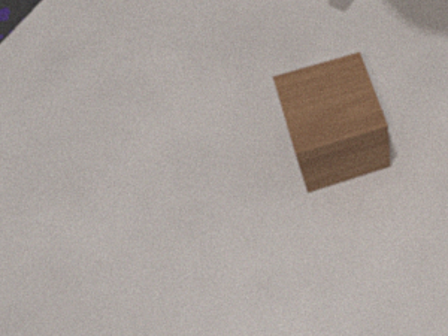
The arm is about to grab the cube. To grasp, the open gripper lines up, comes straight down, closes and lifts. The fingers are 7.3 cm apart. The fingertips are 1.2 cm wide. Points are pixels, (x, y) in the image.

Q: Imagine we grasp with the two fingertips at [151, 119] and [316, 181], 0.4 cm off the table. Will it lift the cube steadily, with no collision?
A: No.
